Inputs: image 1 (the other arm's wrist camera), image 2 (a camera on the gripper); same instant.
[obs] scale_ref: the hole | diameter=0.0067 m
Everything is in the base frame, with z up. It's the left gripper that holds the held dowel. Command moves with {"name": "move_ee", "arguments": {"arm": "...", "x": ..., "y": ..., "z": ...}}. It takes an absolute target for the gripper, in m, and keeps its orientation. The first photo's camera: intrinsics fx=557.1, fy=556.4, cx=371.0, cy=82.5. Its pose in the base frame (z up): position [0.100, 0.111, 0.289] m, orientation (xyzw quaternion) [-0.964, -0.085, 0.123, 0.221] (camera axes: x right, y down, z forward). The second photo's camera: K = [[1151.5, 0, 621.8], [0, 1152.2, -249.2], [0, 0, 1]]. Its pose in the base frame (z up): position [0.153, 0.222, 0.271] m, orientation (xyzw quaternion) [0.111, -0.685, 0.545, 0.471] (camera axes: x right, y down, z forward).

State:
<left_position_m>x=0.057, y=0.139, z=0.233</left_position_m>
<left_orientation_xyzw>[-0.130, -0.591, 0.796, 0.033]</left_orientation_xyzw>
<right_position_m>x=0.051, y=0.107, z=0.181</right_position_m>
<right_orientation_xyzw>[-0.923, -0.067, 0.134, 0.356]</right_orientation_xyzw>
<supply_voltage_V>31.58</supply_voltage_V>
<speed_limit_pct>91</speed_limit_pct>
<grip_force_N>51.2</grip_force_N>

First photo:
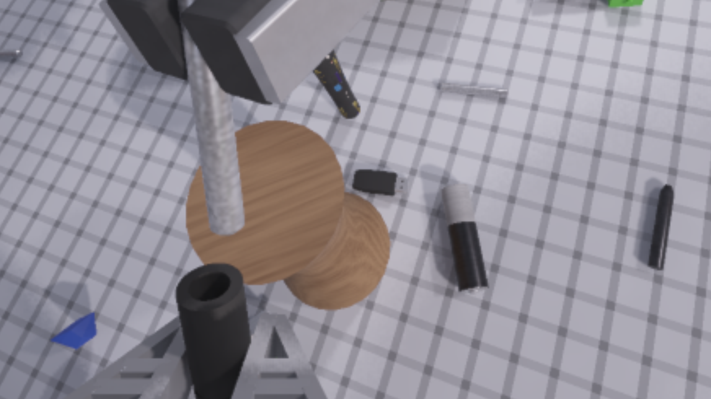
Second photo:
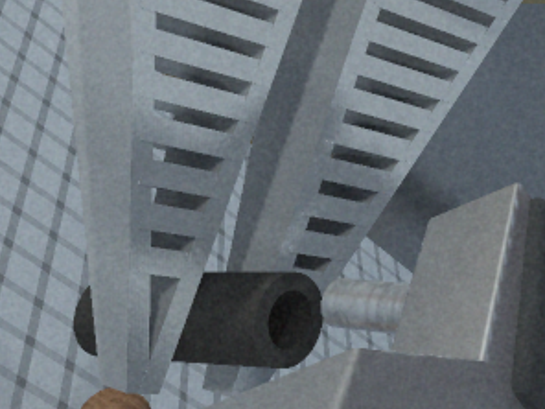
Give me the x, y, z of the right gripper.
x=0.051, y=0.107, z=0.181
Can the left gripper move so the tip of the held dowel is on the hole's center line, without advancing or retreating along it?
{"name": "move_ee", "arguments": {"arm": "left", "x": 0.052, "y": 0.139, "z": 0.233}}
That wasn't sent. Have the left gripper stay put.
{"name": "move_ee", "arguments": {"arm": "left", "x": 0.057, "y": 0.139, "z": 0.233}}
